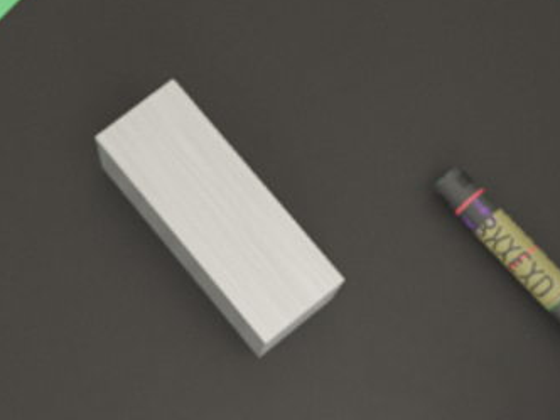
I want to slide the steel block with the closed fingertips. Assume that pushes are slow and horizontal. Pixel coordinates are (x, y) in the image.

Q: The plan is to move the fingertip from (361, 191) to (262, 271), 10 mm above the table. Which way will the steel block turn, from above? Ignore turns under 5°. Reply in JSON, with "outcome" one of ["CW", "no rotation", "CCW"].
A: {"outcome": "CW"}
